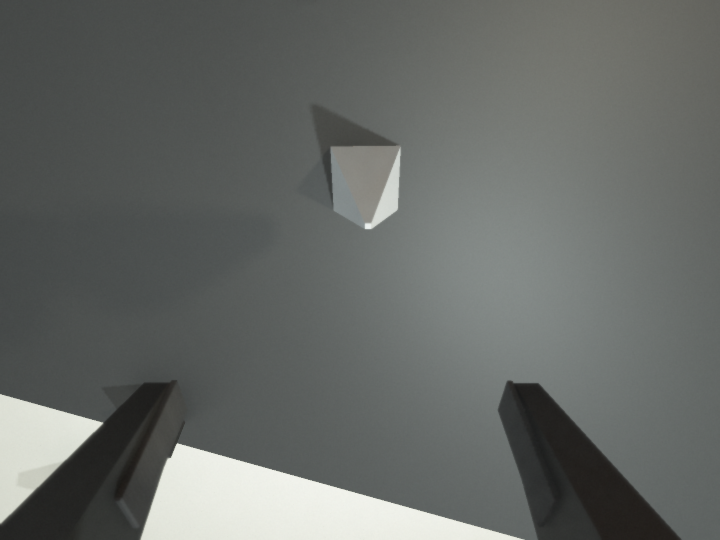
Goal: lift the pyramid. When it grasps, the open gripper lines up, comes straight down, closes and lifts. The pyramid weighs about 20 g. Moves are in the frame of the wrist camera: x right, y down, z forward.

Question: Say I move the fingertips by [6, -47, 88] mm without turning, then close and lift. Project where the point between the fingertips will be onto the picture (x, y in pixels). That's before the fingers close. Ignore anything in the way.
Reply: [362, 240]

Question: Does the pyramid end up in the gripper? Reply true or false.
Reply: false
